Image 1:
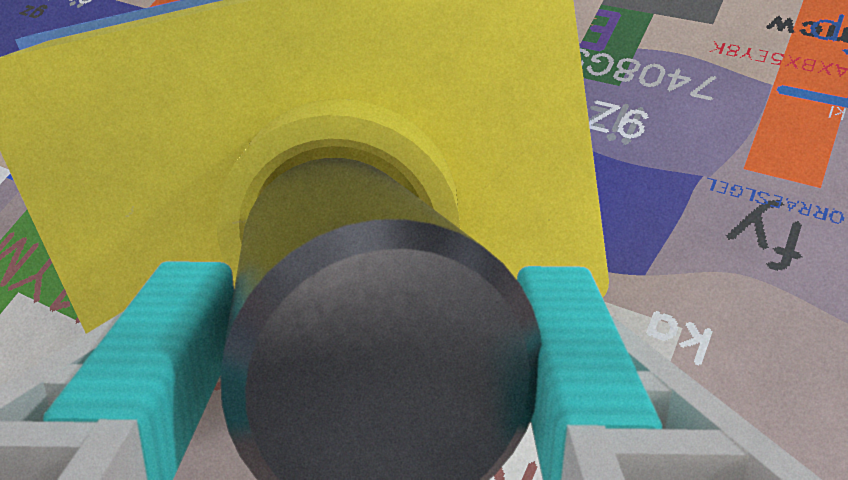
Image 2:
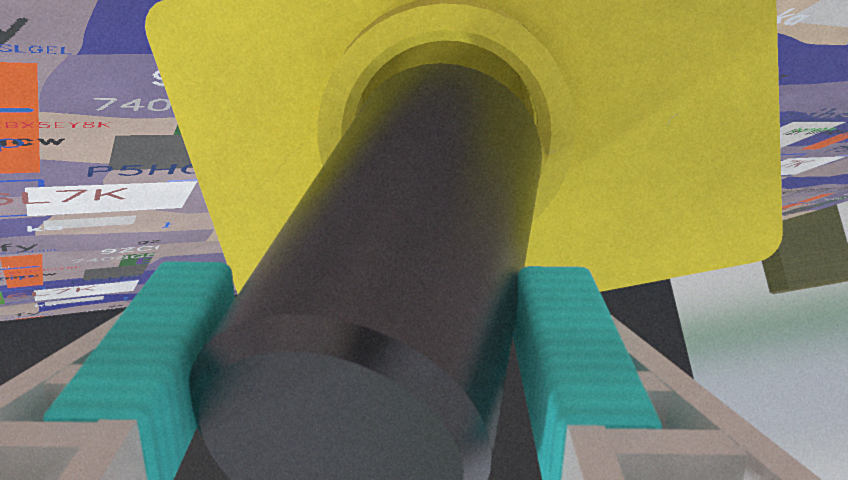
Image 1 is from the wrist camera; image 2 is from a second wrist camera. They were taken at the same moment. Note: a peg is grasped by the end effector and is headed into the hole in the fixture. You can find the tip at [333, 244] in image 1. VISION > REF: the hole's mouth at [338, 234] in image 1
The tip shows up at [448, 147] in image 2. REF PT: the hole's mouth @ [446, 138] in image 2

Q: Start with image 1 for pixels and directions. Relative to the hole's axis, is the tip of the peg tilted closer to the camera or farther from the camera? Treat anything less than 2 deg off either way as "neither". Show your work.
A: Tip at [333, 244]
50 mm back along its center line: [381, 362]
If it were straight, that would be at [270, 469]
The difference has a component of 115.5 px closer to the camera
At about 8.99 px/mm, that's 115.5 / 8.99 = 12.8 mm
Its back end leans asin(12.8 / 50) = 15° that way, so its tip points farther from the camera
Answer: farther

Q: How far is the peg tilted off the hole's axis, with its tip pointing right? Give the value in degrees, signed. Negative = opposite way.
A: -8

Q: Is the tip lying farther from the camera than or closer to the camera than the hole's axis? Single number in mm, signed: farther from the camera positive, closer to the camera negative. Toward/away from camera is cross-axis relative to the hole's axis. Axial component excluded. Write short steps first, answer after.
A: Image 1: tip at [333, 244], hole at [338, 234]
Image 2: tip at [448, 147], hole at [446, 138]
Let g be the gap along the axis, d the offset away from image 1's camera, and s the offset to the right in image 1
s ≈ -0.3 mm
In image 1 it looks 1.7 mm out along the axis: 0.42 g + 0.91 d = 1.7
In image 2 it looks 1.4 mm out along the axis: 0.26 g - 0.89 d - 0.37 s = 1.4
Solving: g = 4.4 mm, d = -0.2 mm
Answer: -0.2
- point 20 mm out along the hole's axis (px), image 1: [322, 294]
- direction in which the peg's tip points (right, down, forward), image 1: [-0.20, -0.20, 0.96]
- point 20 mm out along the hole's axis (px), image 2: [450, 179]
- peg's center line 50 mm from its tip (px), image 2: [348, 401]
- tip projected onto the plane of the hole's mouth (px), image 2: [447, 139]
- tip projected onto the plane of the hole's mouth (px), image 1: [336, 233]

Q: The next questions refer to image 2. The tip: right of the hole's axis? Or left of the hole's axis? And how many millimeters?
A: right, 0.2 mm
